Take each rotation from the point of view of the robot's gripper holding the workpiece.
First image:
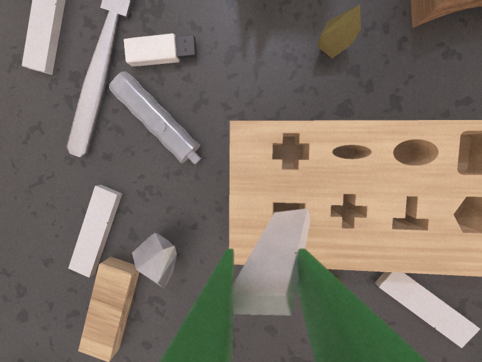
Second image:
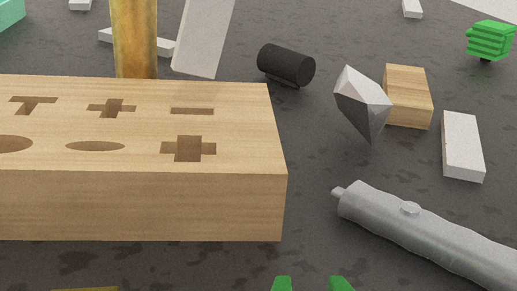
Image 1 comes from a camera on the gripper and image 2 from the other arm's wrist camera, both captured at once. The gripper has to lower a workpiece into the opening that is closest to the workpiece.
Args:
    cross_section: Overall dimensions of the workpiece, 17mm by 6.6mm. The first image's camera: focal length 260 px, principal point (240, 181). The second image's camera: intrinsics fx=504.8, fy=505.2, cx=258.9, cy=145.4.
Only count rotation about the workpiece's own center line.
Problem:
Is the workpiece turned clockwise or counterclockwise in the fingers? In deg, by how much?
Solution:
counterclockwise, 15°
